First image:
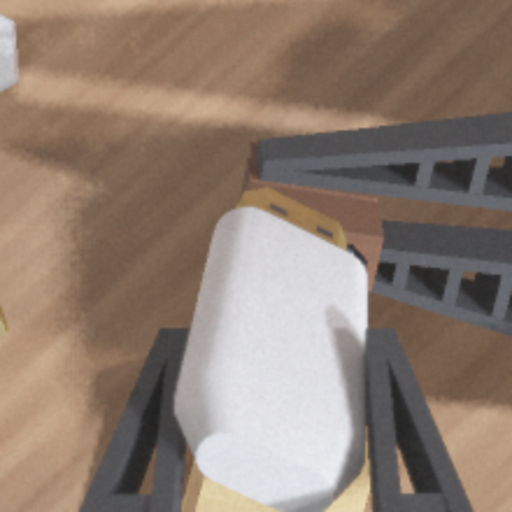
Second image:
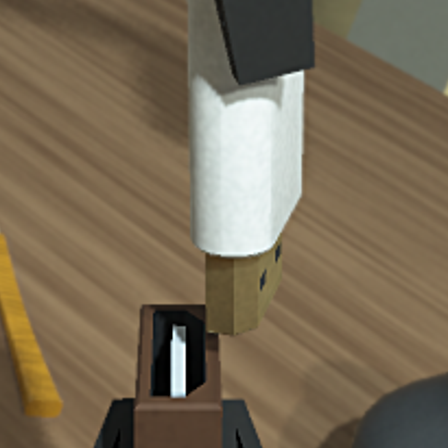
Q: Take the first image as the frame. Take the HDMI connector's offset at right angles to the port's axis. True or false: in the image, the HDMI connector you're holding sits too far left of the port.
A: True
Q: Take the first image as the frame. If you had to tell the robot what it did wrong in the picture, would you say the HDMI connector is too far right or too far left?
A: I'd say it's too far left.
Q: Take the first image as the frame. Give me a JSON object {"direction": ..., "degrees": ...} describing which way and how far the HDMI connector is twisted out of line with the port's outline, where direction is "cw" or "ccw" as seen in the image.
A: {"direction": "cw", "degrees": 17.4}
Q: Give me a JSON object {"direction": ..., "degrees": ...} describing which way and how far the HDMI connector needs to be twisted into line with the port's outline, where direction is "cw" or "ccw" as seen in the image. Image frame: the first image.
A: {"direction": "ccw", "degrees": 17.4}
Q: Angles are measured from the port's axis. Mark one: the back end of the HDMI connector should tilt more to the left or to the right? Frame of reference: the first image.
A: right
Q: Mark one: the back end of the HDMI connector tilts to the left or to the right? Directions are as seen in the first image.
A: left
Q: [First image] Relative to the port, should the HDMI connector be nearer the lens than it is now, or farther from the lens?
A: Farther
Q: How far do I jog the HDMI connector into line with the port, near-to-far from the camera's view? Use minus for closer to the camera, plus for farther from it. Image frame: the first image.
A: +7.3 mm
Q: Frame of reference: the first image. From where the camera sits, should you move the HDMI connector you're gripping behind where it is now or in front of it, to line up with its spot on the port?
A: Behind
